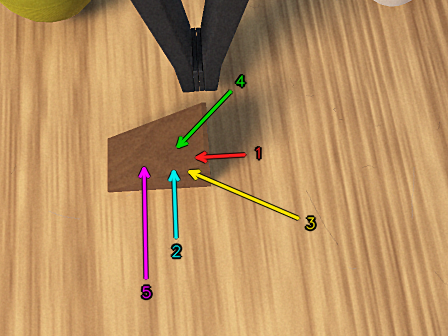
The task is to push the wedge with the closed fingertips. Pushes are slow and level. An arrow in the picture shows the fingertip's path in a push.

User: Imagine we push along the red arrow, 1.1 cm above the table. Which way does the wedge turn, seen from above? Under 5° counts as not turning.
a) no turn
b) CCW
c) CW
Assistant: a

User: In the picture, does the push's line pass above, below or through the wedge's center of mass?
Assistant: Through it

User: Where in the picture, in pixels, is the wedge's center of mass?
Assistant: (170, 154)

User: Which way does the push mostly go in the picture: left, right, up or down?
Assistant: left

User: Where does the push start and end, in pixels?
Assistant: From (244, 154) to (197, 157)
